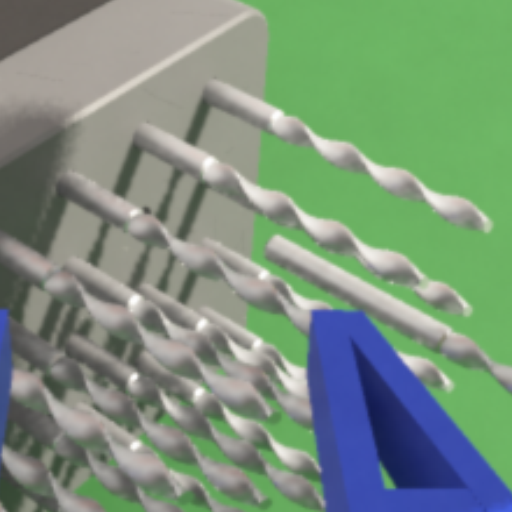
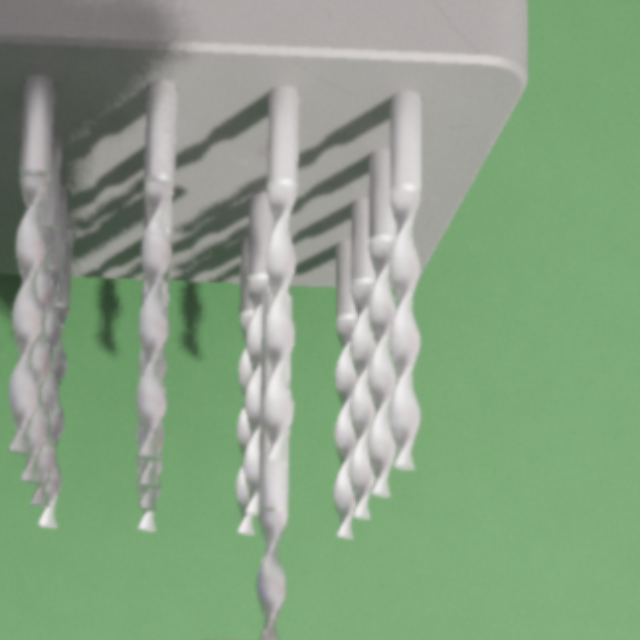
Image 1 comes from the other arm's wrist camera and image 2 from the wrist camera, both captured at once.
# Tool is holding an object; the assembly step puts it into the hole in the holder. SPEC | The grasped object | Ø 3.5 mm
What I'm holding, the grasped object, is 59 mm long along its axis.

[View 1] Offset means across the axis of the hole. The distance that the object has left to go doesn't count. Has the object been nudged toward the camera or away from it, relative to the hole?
Toward it
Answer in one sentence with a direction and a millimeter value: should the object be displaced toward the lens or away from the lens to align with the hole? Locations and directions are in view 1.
It should be displaced 5 mm away from the lens.
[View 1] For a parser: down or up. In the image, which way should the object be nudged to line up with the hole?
down
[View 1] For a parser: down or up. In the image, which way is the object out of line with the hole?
up
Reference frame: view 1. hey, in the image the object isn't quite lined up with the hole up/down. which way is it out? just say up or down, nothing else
up
